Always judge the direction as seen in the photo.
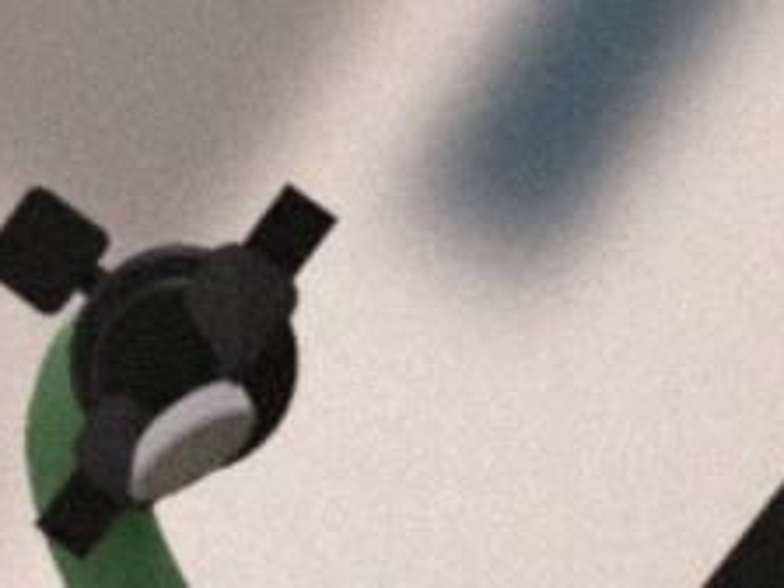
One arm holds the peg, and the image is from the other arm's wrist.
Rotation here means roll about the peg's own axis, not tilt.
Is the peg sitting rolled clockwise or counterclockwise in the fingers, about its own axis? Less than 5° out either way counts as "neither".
Clockwise
